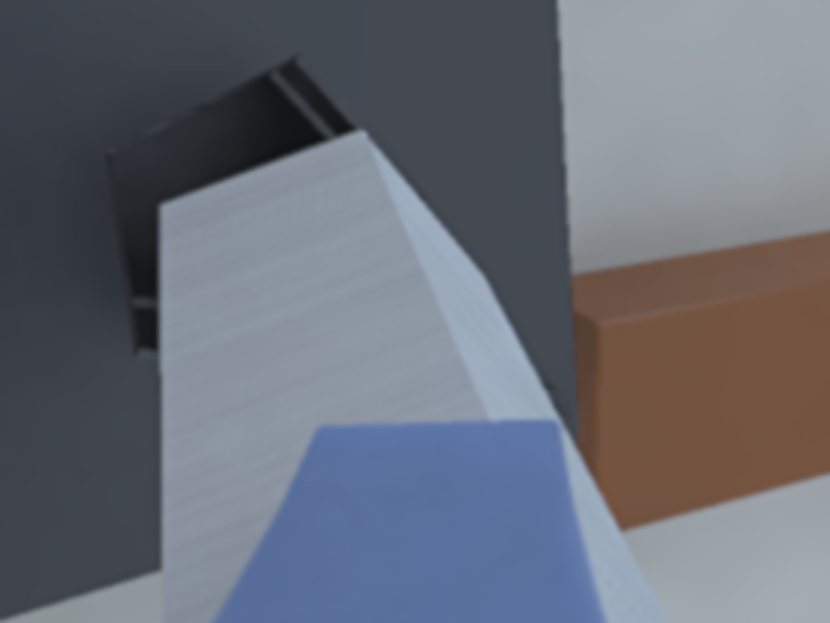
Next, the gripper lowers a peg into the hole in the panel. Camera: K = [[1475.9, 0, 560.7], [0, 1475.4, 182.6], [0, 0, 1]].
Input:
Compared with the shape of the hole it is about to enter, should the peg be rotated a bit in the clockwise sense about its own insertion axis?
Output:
No
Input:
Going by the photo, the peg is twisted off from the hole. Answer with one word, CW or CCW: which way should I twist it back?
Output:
CCW
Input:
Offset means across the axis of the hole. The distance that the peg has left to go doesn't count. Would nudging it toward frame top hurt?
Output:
No
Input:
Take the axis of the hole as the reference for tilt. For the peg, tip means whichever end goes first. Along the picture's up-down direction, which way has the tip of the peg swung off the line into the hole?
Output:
Upward
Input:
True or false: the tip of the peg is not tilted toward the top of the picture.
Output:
False
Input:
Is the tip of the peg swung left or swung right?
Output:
It's swung right.
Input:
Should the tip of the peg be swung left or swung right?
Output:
It should be swung left.
